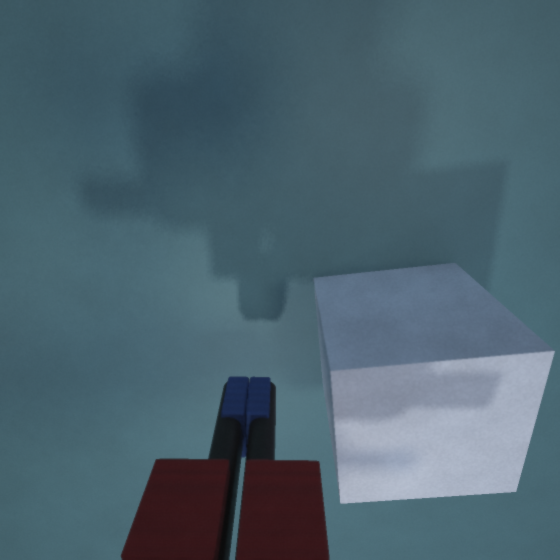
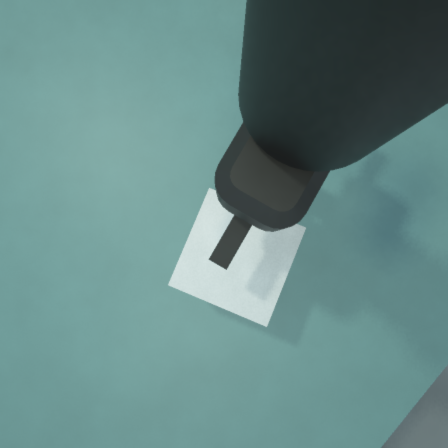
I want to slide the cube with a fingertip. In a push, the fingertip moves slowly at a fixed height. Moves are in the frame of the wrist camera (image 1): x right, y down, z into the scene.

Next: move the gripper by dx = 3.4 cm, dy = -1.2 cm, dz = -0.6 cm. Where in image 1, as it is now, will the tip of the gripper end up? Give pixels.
(354, 367)

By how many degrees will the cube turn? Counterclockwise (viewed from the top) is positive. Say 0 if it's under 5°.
-13

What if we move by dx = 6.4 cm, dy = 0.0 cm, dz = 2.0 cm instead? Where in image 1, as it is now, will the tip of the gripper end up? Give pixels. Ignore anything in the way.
(413, 381)

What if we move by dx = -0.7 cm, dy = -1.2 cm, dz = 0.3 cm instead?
(230, 361)

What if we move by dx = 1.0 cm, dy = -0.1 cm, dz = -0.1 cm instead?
(278, 394)
